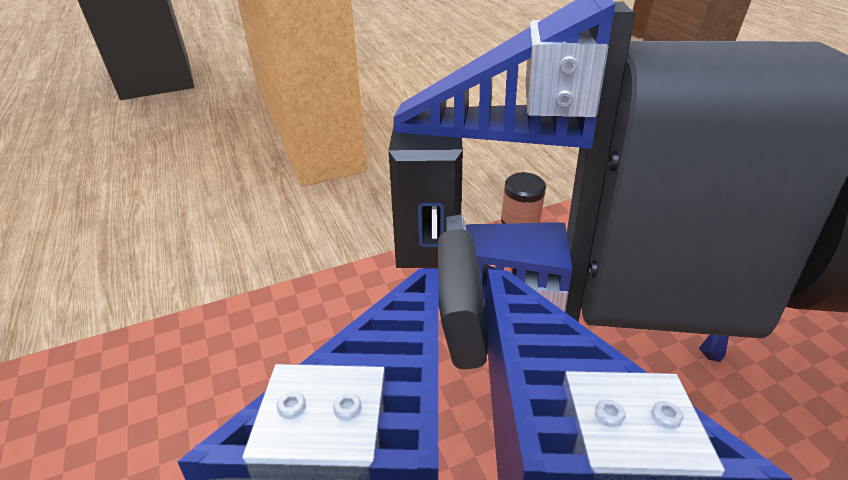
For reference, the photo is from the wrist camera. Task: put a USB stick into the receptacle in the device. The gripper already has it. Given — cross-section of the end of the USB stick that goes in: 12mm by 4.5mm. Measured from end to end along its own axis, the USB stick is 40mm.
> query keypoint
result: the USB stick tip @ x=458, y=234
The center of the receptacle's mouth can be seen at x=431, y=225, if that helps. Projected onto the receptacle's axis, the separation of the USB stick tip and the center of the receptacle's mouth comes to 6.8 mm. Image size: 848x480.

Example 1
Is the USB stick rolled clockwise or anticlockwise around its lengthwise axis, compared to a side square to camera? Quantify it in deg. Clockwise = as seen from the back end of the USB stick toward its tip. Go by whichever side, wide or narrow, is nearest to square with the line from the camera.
8 deg anticlockwise

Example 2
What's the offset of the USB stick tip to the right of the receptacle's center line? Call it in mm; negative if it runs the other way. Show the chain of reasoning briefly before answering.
Tip at x=458, y=234, receptacle at x=431, y=225
Gap along the axis ≈ 6.8 mm
Pushed straight in, it lands at x=457, y=220
Its miss has a component of 26.8 px to the right
Scale that way ≈ 3.58 px/mm
Offset = 26.8 / 3.58 = 7.5 mm
Final answer: +7.5

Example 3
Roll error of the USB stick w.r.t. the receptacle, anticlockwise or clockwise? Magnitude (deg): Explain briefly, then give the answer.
Across its tip, its midline runs from x=450, y=235 to x=467, y=232
Matched to the receptacle, that would run from x=450, y=234 to x=467, y=234
So it's rolled about 11° anticlockwise
Final answer: 11 deg anticlockwise

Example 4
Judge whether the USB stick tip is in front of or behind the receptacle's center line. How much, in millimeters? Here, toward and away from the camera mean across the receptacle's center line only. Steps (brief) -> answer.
Tip at x=458, y=234, receptacle at x=431, y=225
Gap along the axis ≈ 6.8 mm
Pushed straight in, it lands at x=457, y=220
Its miss has a component of 4.4 px toward the viewer
Scale that way ≈ 3.05 px/mm
Offset = 4.4 / 3.05 = 1.4 mm
Final answer: 1.4 mm in front

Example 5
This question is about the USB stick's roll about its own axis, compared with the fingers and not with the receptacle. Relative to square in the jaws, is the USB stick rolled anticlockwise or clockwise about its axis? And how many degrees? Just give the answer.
13 deg anticlockwise

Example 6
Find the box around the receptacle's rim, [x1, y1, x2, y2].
[421, 205, 440, 244]

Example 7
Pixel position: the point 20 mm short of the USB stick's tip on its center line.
x=461, y=280

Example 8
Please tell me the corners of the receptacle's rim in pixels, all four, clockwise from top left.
x=421, y=206, x=440, y=205, x=440, y=244, x=422, y=244

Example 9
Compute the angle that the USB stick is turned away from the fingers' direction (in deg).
0

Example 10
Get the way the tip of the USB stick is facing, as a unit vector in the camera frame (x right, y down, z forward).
[0.03, -0.55, 0.83]

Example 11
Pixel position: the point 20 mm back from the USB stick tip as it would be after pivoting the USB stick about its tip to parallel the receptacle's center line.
x=461, y=280

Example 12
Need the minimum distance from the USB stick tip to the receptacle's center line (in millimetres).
7.6

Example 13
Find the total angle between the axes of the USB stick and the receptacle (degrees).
0
